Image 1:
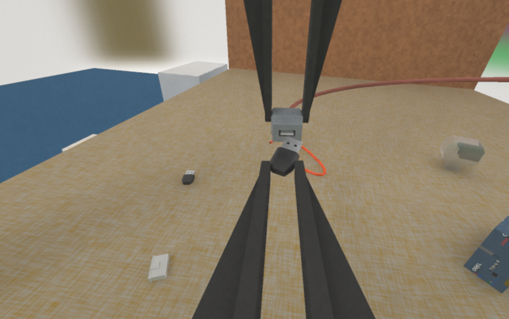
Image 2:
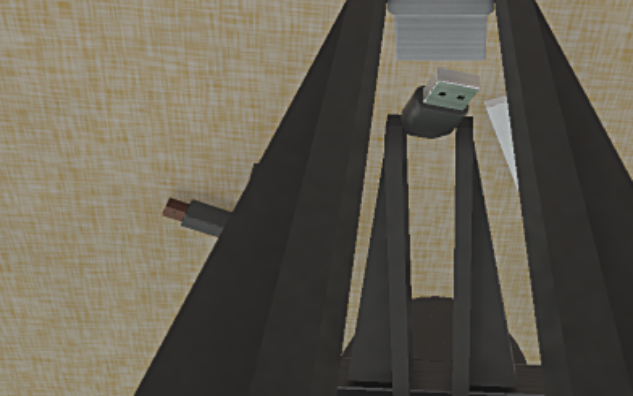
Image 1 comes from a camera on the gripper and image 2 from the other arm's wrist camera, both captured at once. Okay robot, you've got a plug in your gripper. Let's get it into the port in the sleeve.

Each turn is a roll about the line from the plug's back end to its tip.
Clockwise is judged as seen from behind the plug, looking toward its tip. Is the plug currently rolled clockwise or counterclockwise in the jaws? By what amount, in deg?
3 degrees clockwise
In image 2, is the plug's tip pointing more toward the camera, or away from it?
Toward
